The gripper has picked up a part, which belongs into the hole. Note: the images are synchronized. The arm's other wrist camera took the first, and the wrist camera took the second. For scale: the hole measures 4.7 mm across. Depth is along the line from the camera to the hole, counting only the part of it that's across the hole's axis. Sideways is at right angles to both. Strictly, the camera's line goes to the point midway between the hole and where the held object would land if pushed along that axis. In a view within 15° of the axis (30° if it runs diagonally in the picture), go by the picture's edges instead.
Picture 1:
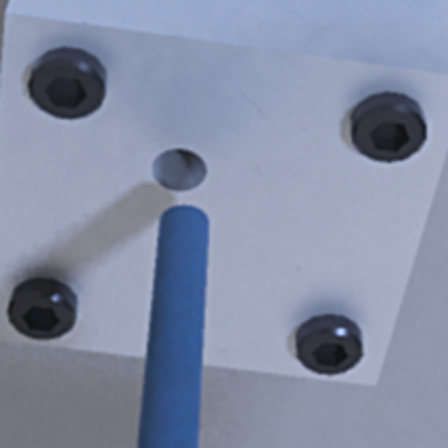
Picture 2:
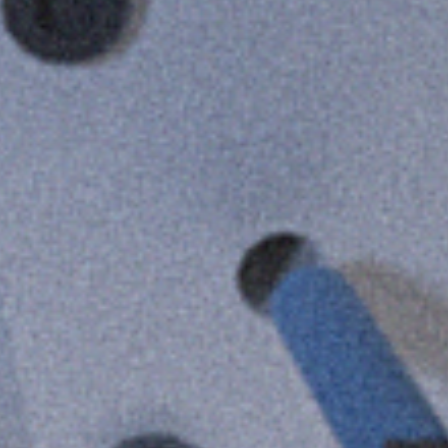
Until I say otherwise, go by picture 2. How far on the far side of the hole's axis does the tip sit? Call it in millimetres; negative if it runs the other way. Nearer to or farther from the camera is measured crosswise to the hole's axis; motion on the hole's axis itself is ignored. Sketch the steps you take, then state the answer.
Picture 2: tip at (314, 307), hole at (283, 277)
Picture 1: tip at (184, 223), hole at (179, 170)
Let g be the gap along the axis, d the offset away from picture 2's camera, and s the offset to the right in picture 2
s ≈ 0.6 mm
In picture 2 it looks 1.8 mm out along the axis: 0.44 g + 0.9 d - 0.01 s = 1.8
In picture 1 it looks 4.1 mm out along the axis: 0.67 g + 0.17 d + 0.72 s = 4.1
Solving: g = 5.7 mm, d = -0.8 mm
So: -0.8
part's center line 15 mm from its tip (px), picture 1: (172, 384)
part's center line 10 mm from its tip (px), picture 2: (372, 404)
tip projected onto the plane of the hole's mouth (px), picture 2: (289, 259)
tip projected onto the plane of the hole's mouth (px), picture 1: (188, 175)
